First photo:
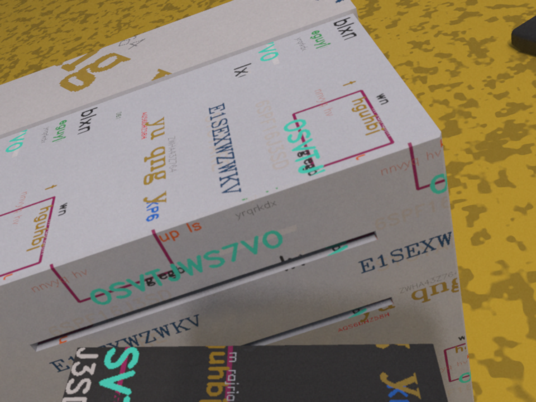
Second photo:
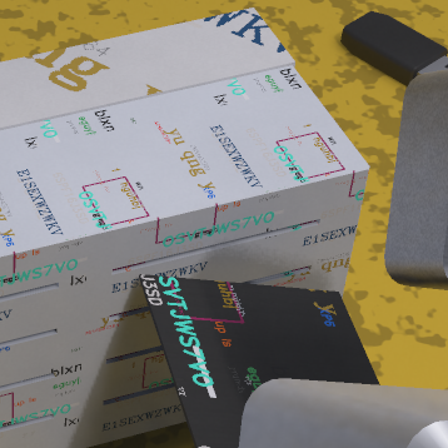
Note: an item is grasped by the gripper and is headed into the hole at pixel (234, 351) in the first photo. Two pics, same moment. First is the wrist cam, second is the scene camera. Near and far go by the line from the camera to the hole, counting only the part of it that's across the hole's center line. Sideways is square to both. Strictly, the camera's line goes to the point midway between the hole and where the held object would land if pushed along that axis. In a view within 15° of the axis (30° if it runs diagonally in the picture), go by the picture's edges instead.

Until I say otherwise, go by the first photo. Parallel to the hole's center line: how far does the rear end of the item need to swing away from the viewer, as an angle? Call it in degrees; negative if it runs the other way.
-2
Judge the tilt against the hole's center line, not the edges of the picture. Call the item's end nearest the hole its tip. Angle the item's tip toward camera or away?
away
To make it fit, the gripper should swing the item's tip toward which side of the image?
Left
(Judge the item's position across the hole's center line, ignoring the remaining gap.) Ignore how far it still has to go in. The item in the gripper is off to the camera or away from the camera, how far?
To the camera, 7 mm.
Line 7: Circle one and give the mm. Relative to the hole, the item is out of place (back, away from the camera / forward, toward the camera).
Forward, toward the camera, 7 mm
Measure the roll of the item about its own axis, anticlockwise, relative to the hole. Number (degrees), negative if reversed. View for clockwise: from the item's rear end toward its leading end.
-16
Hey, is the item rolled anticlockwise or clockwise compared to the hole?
clockwise
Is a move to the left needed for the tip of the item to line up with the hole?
yes
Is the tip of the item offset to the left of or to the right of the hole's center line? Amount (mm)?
3 mm right
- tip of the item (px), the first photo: (254,346)
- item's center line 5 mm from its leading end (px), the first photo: (254,375)
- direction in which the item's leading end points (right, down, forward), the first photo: [0.00, -0.66, 0.76]
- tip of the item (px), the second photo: (240,283)
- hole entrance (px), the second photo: (211,292)
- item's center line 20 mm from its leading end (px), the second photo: (262,340)
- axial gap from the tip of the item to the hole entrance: 5 mm
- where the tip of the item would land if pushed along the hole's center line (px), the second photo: (231,269)
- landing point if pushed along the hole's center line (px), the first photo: (250,319)
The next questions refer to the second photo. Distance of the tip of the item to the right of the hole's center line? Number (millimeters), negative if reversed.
+7
